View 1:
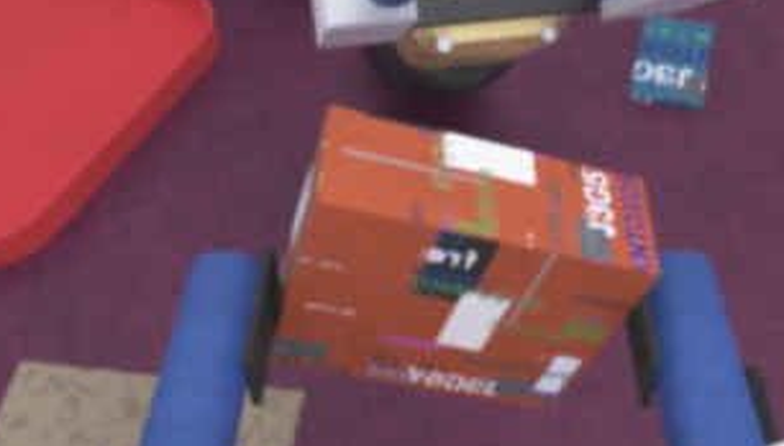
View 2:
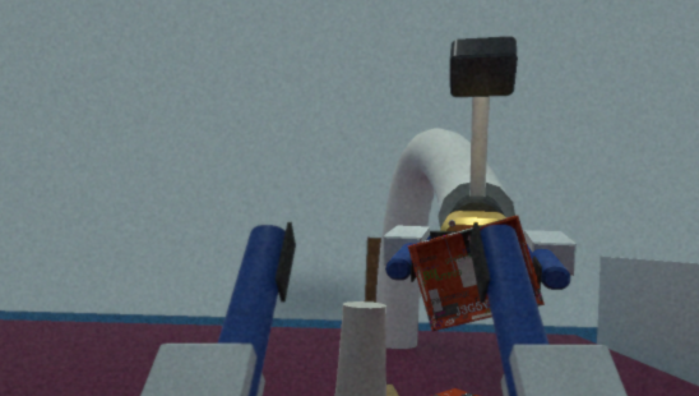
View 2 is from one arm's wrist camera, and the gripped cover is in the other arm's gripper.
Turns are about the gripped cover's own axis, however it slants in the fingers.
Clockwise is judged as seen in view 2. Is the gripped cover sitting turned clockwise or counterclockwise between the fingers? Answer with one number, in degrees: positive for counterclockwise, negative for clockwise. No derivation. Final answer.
+18
